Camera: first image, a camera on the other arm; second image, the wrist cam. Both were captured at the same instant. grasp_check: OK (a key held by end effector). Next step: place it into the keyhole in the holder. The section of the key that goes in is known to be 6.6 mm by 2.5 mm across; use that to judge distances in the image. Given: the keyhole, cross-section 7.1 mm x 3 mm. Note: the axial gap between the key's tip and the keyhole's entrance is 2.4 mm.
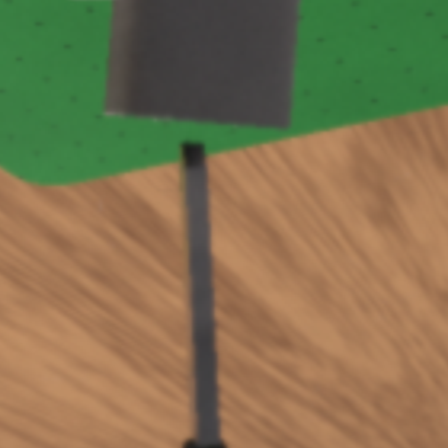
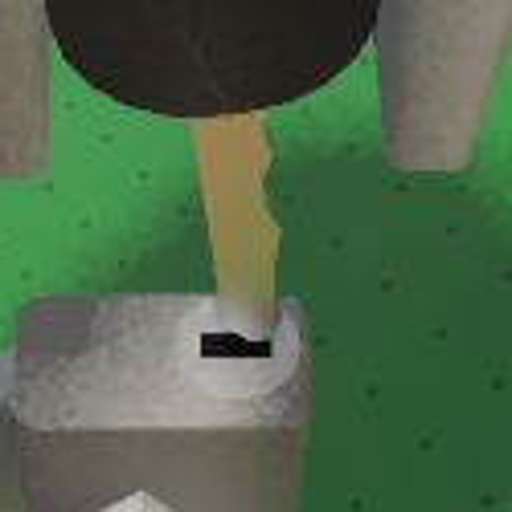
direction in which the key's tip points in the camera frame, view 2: [0.14, 0.64, 0.75]

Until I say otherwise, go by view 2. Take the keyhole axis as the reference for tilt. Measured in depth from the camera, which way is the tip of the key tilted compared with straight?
Toward the camera

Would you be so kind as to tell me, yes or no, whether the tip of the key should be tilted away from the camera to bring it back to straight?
Yes

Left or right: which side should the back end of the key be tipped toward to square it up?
Right

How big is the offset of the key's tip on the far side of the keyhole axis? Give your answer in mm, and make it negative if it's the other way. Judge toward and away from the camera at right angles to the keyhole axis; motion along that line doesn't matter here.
0.4
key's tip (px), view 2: (259,330)
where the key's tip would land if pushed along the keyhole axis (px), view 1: (192,121)

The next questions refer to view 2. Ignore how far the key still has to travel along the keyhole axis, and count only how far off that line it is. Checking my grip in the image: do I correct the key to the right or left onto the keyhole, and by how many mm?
Left, 2.1 mm

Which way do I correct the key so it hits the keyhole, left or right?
left
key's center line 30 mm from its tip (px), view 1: (204,423)
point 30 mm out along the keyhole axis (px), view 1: (172,399)
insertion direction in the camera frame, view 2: [0.01, 0.56, 0.83]
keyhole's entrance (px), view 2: (236,345)
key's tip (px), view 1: (191,143)
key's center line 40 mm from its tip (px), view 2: (218,28)
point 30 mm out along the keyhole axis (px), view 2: (251,159)
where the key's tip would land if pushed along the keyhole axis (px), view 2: (258,343)
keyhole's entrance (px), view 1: (193,121)
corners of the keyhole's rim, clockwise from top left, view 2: (200,332), (271,332), (273,357), (201,358)
